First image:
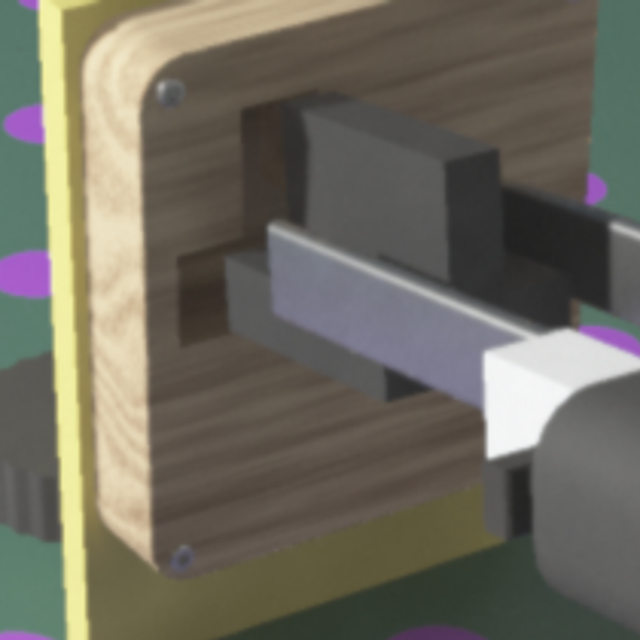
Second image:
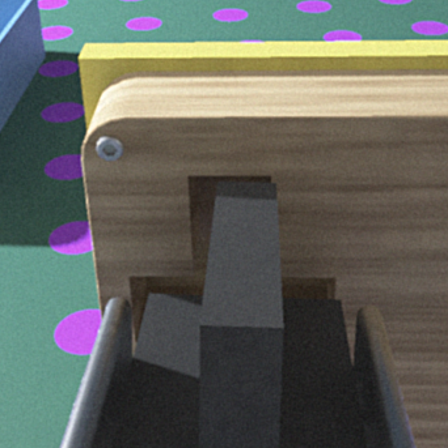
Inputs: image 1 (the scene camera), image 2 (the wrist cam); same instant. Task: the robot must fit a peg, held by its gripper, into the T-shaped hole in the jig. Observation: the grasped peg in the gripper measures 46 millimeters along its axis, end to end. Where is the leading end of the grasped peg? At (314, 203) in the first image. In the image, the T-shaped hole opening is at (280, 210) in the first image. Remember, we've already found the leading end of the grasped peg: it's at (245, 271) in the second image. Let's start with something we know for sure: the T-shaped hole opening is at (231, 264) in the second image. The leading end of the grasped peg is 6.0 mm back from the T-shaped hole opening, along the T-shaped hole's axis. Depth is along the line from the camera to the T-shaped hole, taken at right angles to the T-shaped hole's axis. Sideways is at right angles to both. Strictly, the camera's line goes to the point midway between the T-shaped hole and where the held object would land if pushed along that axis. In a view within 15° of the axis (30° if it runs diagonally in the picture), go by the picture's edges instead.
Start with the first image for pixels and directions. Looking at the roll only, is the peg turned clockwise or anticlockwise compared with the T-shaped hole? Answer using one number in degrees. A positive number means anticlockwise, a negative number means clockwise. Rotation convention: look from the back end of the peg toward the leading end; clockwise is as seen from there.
-2

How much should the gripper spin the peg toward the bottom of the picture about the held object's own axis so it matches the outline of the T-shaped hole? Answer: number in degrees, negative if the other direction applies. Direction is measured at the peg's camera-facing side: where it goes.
2

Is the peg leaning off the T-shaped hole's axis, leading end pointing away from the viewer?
Yes

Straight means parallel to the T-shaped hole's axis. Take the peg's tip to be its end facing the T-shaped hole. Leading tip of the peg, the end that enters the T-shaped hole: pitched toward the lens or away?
Away

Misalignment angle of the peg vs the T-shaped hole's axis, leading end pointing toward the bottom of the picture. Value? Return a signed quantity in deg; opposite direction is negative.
7

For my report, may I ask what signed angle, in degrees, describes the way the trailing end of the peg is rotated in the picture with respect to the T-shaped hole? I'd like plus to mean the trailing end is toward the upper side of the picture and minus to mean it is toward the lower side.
+7°

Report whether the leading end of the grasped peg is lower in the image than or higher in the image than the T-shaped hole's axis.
Higher

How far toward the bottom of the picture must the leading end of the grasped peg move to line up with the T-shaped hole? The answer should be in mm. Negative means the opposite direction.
4.1
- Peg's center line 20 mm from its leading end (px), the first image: (382, 230)
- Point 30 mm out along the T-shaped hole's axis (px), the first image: (382, 283)
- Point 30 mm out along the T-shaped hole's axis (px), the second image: (225, 384)
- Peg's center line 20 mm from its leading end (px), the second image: (242, 333)
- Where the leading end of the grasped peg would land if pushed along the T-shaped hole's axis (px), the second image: (245, 251)
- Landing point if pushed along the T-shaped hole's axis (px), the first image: (294, 189)

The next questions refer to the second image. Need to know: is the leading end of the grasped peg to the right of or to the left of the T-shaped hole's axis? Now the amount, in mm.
Right, 2.5 mm
